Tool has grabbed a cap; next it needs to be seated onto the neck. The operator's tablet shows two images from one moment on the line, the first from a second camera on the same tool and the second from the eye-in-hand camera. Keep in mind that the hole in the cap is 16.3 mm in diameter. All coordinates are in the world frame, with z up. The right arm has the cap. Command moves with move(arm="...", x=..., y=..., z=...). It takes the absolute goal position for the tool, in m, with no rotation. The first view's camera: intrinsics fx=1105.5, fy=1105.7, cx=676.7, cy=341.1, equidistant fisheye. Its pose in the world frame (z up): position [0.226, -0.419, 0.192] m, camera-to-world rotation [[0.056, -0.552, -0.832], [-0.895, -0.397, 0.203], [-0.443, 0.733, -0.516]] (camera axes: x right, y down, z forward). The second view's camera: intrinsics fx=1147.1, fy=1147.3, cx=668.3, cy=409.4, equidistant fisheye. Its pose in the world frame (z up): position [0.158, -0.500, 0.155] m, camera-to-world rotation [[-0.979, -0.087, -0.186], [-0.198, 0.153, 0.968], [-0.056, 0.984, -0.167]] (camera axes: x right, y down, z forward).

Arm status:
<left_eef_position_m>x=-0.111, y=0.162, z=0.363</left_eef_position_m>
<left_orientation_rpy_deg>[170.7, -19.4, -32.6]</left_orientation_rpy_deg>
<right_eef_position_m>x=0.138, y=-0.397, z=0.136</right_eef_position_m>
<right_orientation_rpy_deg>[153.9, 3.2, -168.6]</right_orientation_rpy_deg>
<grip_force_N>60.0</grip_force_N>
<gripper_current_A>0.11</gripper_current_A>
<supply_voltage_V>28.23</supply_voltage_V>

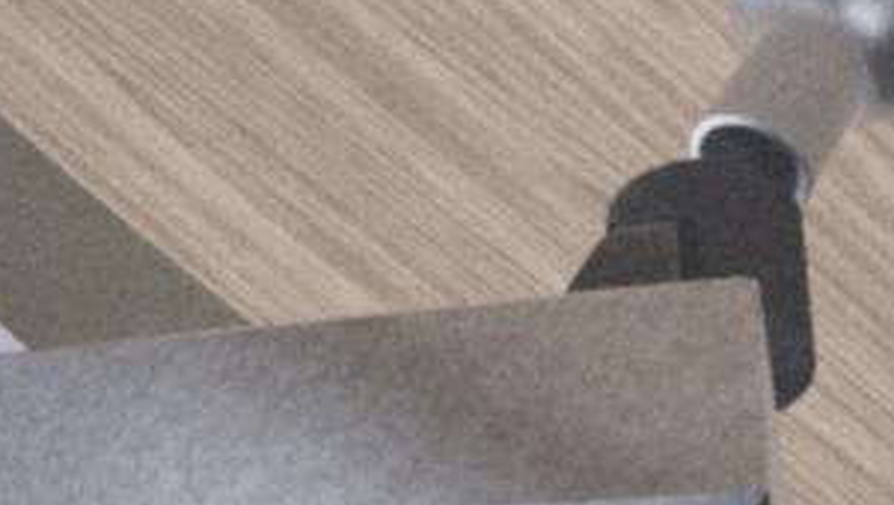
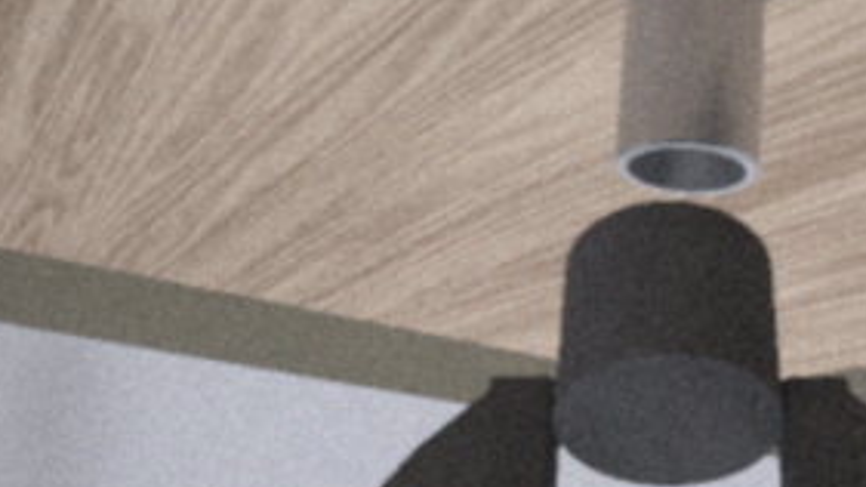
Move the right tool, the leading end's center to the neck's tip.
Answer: move(arm="right", x=0.137, y=-0.397, z=0.125)
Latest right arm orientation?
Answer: [153.9, 3.2, -168.6]
